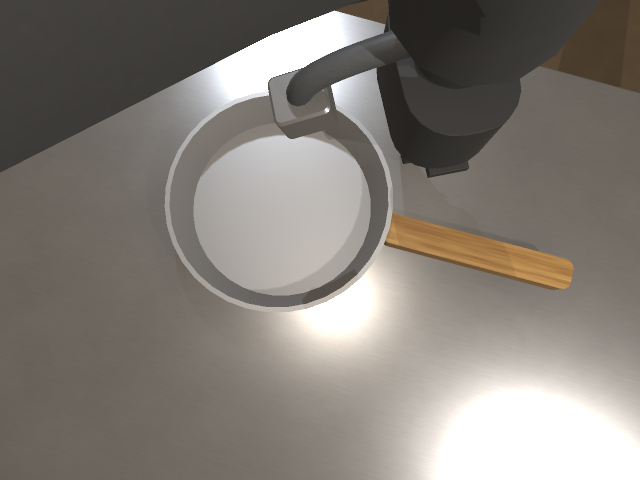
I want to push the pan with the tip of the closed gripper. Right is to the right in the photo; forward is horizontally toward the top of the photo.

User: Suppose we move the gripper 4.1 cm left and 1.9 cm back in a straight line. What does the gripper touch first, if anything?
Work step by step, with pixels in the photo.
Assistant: Path of the gripper's tip: (405, 153) to (353, 176)
Height above the table: 0.8 cm to 0.8 cm
After 1.5 cm, a finger hits the pan at (385, 166).
Answer: The pan
